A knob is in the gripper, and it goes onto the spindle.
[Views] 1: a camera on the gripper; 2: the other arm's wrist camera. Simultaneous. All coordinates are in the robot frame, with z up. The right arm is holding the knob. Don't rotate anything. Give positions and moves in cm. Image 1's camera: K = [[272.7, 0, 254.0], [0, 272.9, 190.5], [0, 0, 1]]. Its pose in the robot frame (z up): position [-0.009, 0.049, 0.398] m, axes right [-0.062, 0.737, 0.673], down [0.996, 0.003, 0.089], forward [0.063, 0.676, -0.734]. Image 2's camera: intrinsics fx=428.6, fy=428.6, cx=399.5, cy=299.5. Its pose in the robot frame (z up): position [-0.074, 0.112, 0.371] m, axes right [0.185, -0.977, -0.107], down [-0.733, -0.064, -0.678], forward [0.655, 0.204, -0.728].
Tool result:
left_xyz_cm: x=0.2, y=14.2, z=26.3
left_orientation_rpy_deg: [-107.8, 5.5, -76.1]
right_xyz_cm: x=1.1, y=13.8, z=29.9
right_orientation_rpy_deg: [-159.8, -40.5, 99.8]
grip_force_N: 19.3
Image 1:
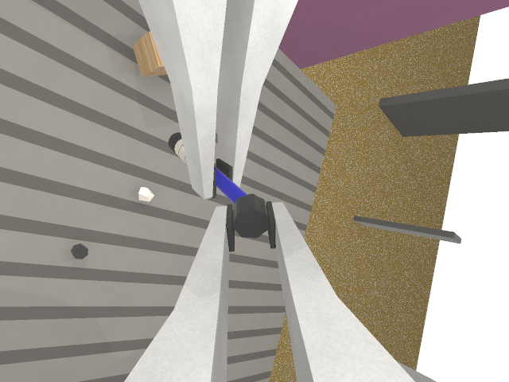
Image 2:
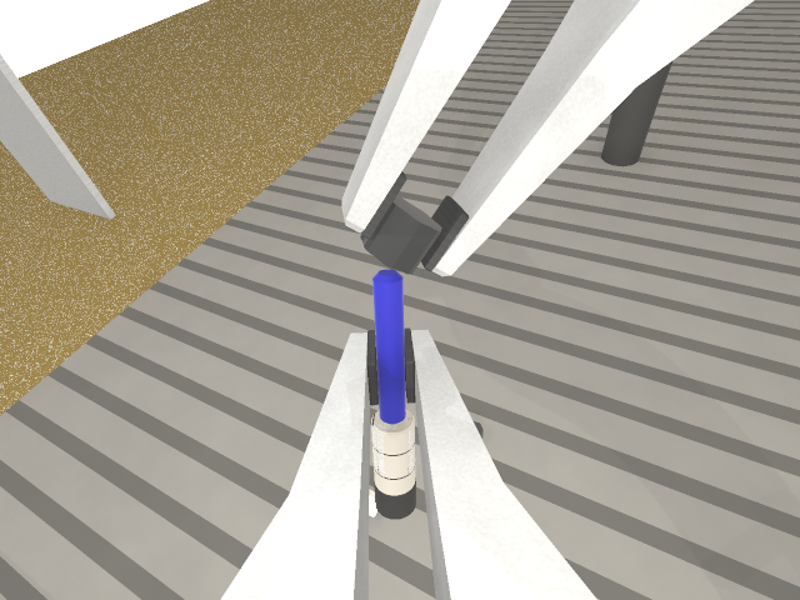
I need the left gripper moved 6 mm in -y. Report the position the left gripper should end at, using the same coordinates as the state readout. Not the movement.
x=0.2, y=13.6, z=26.3
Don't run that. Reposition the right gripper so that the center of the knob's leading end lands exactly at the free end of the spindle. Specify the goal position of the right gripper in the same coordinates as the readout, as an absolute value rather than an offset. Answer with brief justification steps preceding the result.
Now at x=1.1, y=13.8, z=29.9
Move by x=-0.2, y=0.0, z=-0.4
x: 1.1 - 0.2 = 0.9
y: 13.8 + 0.0 = 13.8
z: 29.9 - 0.4 = 29.5
Answer: x=0.9, y=13.8, z=29.5
